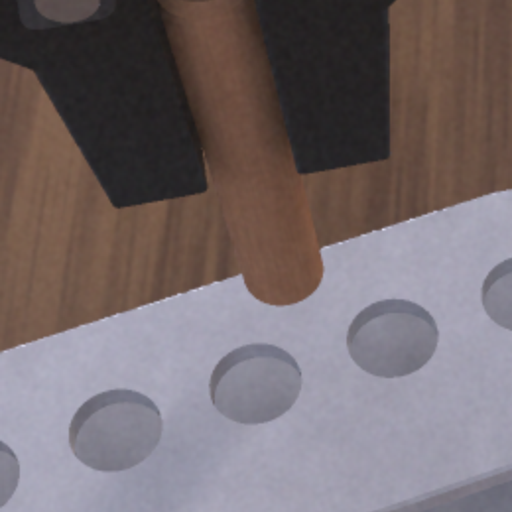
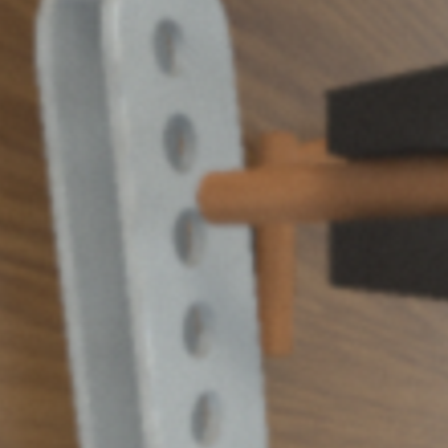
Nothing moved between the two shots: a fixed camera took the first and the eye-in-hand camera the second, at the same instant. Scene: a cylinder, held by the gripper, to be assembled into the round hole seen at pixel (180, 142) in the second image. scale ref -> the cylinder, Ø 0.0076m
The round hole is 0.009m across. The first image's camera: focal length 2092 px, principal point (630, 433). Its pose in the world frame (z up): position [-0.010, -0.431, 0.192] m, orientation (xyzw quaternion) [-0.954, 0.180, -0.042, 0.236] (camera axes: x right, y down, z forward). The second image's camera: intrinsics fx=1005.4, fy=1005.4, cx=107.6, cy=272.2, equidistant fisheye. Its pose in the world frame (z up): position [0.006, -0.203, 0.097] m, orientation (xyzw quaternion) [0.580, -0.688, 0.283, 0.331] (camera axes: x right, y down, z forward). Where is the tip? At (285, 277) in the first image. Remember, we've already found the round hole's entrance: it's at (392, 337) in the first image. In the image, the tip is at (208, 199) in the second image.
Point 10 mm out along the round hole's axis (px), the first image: (381, 283)
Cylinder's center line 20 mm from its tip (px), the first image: (249, 151)
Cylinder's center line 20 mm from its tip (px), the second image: (338, 192)
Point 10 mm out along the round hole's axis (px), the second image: (239, 137)
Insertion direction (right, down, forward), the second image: [-0.78, 0.00, 0.62]
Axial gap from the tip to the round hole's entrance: 7 mm
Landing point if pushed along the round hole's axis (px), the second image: (164, 201)
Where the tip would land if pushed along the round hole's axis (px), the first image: (296, 317)
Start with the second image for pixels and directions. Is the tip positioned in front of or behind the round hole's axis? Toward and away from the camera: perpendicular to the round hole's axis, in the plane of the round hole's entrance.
In front
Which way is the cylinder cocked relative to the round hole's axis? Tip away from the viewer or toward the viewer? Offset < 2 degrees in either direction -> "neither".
neither
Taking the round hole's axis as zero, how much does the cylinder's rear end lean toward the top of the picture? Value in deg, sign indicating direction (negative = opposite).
0
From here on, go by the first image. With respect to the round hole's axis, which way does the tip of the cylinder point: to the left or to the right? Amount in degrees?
0 degrees
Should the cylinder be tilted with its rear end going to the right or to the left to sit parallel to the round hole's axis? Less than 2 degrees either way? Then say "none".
none
